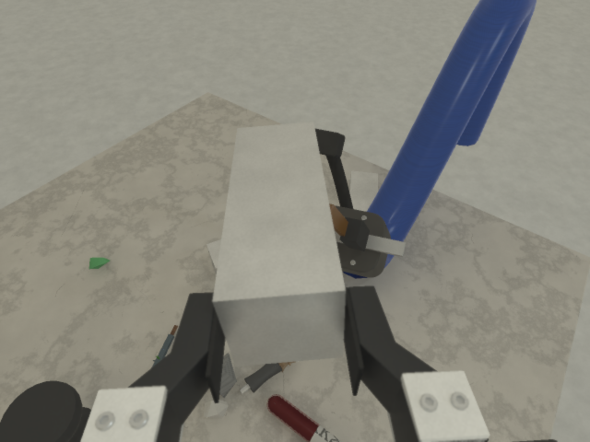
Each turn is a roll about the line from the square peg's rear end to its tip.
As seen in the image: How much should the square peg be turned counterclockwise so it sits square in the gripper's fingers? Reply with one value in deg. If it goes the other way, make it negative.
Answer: -4
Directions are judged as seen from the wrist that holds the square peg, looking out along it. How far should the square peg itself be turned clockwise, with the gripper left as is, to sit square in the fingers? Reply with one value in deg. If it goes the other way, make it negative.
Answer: 4
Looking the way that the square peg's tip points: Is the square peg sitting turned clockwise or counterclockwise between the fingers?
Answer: Counterclockwise
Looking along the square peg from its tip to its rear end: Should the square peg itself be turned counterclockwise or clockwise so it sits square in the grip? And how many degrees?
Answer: 4° counterclockwise
